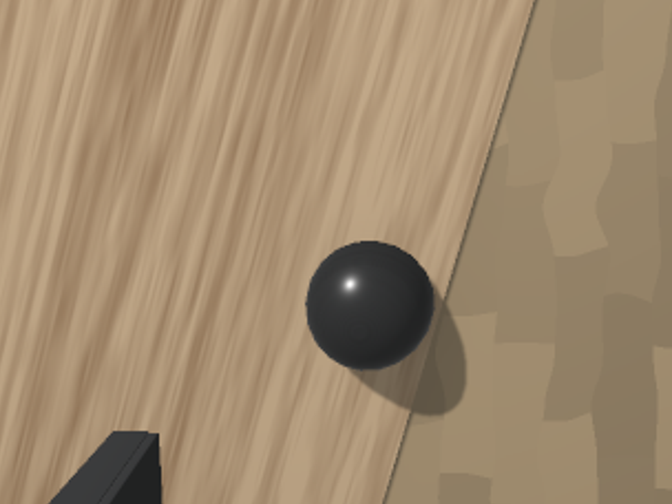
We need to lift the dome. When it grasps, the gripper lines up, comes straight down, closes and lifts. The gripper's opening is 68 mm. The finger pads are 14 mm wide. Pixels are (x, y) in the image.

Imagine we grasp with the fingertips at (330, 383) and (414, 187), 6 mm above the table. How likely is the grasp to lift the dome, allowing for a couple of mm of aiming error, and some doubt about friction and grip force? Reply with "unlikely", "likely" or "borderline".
borderline
